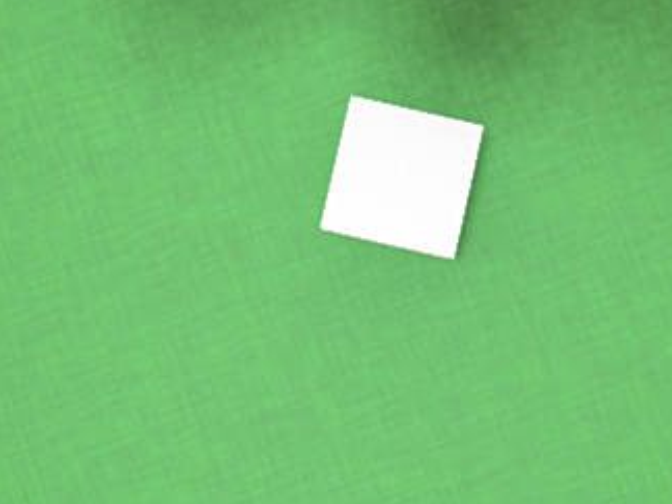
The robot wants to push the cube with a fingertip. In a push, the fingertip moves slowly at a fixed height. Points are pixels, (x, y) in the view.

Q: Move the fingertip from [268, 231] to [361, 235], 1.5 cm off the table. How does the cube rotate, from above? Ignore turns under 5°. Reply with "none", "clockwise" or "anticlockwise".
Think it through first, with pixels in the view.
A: In the view, it goes mostly right.
The center of mass is at [403, 181].
The push's line passes below the center of mass.
Pushing right, below the center of mass, turns it counterclockwise.
Answer: anticlockwise
